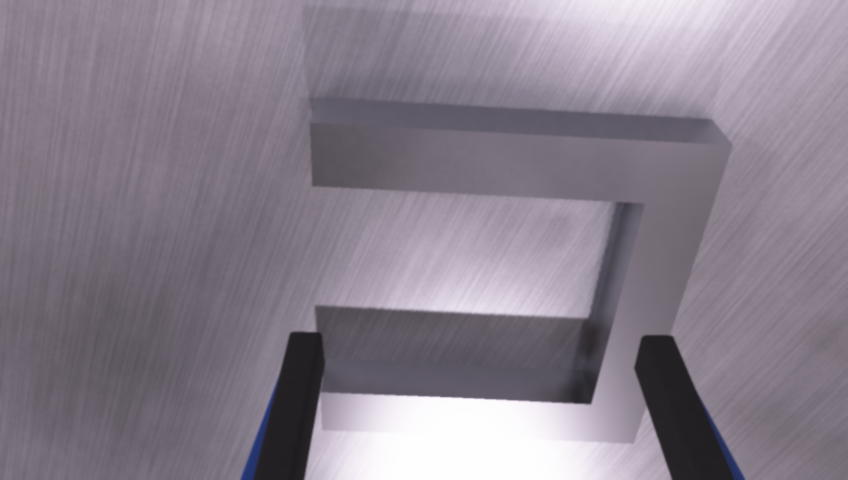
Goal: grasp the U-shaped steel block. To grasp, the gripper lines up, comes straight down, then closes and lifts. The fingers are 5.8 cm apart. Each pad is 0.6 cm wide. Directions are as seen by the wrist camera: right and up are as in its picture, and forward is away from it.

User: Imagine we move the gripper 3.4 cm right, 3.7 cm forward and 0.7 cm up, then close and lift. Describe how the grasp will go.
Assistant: It's held firmly, and lifts cleanly.

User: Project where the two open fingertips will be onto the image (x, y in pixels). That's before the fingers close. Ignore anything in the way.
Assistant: (487, 297) and (731, 299)

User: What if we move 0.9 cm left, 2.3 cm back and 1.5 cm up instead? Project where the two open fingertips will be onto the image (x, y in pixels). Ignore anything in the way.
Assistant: (241, 274) and (620, 278)

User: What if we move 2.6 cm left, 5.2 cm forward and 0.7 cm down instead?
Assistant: (252, 346) and (475, 348)
